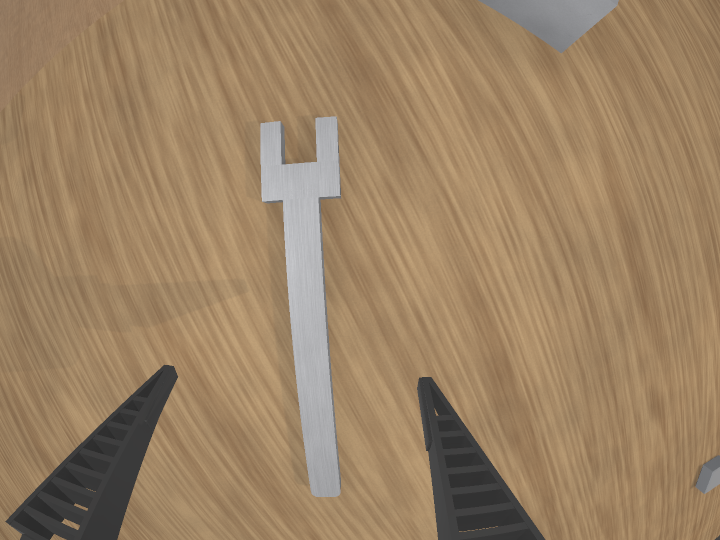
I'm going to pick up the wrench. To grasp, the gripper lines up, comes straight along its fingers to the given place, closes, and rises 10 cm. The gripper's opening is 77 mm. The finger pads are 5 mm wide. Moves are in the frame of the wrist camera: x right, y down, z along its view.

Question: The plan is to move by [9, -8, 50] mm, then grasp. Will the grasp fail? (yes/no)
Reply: yes
